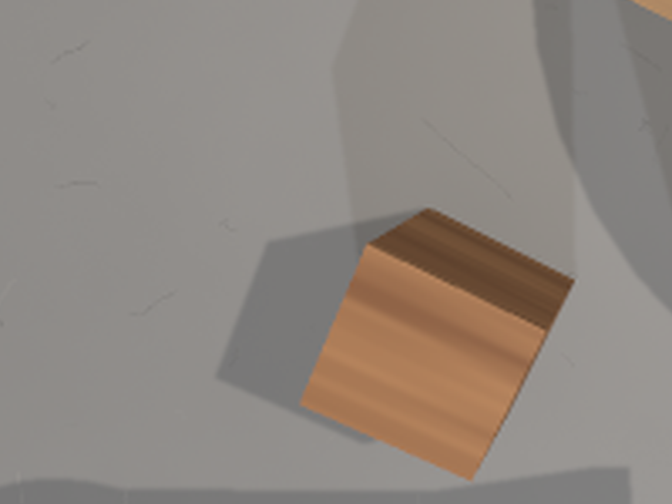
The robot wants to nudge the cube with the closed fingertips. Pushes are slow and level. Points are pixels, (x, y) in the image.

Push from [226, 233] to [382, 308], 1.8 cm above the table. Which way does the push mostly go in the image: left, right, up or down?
right

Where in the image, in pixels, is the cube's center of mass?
[448, 337]

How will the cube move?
It slides along with almost no turn.
